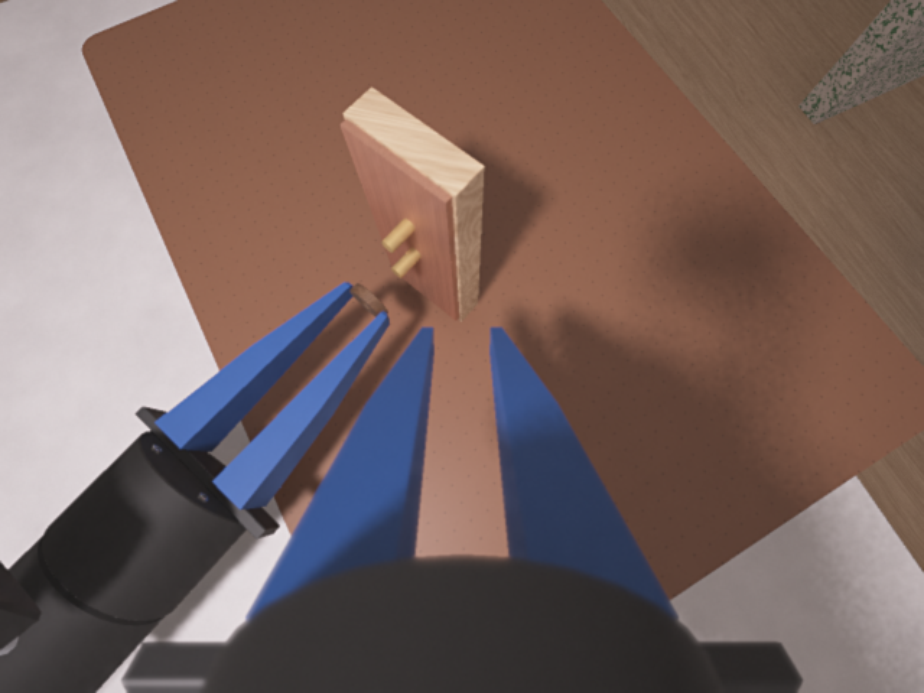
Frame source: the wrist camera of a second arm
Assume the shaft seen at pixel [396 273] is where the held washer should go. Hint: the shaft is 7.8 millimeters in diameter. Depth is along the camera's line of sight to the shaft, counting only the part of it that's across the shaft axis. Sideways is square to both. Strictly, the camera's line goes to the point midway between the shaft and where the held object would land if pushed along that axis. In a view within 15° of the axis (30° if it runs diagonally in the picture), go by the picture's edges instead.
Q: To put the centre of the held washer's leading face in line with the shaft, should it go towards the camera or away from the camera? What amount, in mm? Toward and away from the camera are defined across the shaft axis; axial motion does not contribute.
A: Hard to tell from this view: somewhere between 15.0 mm towards and 0.0 mm. A closer look or another angle would help.
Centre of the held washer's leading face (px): [372, 297]
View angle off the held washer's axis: 82 degrees
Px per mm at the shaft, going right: 1.8
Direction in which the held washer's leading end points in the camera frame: [0.66, -0.73, 0.20]
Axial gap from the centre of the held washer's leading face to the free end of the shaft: 17.8 mm
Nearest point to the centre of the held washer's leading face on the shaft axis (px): [374, 295]
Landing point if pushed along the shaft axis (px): [393, 276]
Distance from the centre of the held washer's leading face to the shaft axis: 10.7 mm
